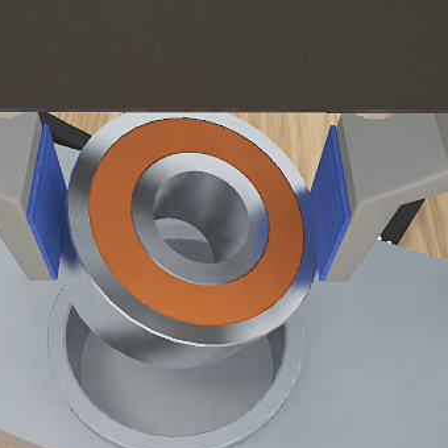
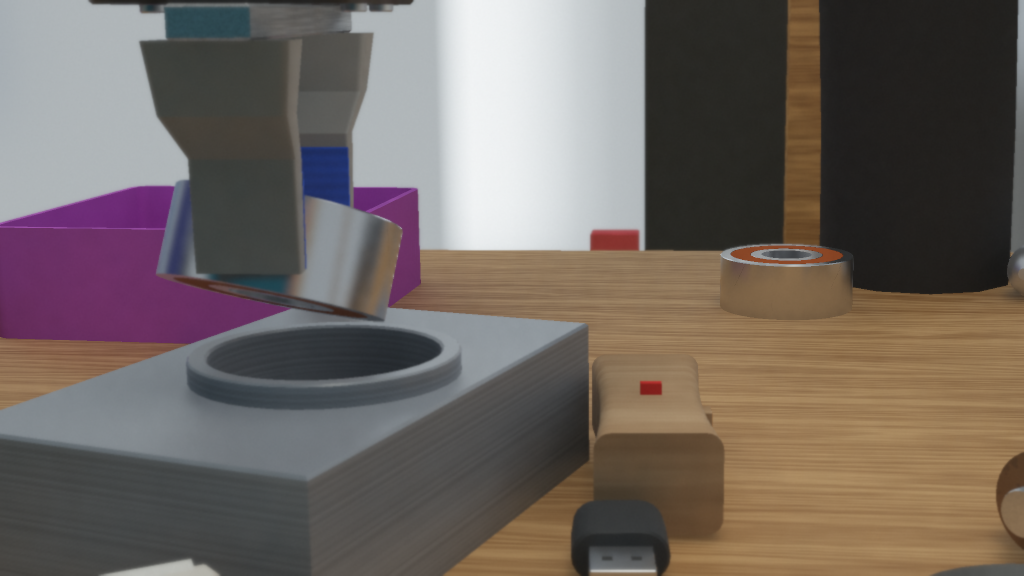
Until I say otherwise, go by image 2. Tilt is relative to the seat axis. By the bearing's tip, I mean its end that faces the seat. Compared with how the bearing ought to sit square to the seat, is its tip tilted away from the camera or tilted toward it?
Toward it
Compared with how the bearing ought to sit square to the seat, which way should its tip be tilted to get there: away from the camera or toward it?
Away from the camera
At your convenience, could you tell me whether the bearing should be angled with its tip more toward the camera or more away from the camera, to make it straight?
Away
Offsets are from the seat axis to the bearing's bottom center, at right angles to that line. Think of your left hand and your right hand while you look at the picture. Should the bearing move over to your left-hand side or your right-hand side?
It should move over to the right-hand side.
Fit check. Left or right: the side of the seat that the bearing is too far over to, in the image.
Left
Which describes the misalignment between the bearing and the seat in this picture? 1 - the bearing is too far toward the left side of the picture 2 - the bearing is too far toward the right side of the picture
1
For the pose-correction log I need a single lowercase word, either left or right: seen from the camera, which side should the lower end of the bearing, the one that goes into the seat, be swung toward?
right
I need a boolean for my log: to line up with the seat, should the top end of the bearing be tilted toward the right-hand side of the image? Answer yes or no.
no
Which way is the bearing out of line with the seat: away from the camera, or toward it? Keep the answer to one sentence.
It is out of line away from the camera.
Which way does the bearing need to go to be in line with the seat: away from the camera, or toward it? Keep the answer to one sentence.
It needs to go toward the camera.
